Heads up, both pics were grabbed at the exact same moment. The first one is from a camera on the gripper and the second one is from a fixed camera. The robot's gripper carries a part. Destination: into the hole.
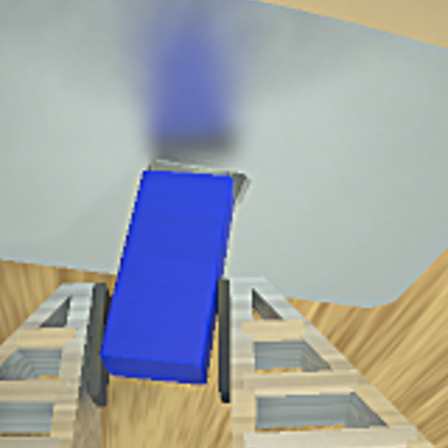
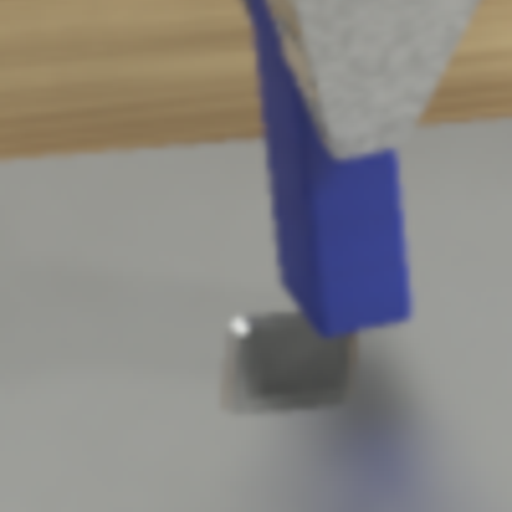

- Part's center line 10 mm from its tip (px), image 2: [333, 182]
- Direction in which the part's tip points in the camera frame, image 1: [0.09, -0.88, 0.47]
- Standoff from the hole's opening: 0.0037 m
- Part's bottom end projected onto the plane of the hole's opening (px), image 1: [190, 167]
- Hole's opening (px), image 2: [290, 360]
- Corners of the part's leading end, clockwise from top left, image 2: [277, 283], [370, 265], [416, 321], [320, 340]
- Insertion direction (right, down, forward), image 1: [-0.01, -0.89, 0.45]
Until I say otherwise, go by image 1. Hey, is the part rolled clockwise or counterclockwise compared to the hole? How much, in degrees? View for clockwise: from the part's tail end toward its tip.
16° counterclockwise
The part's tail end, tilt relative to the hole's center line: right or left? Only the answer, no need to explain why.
Left
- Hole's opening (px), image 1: [195, 185]
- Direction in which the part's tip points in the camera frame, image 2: [0.03, 0.96, 0.28]
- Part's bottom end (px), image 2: [345, 302]
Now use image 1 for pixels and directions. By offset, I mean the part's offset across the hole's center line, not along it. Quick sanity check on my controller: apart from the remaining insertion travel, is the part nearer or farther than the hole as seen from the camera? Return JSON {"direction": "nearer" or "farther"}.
{"direction": "nearer"}
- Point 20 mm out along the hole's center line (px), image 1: [188, 294]
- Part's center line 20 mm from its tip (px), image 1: [166, 299]
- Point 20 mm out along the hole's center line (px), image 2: [263, 127]
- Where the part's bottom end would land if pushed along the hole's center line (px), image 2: [350, 344]
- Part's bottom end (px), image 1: [189, 186]
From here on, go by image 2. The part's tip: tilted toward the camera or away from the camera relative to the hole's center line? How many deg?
6° toward
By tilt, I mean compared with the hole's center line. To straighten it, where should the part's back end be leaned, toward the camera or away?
It should be leaned toward the camera.
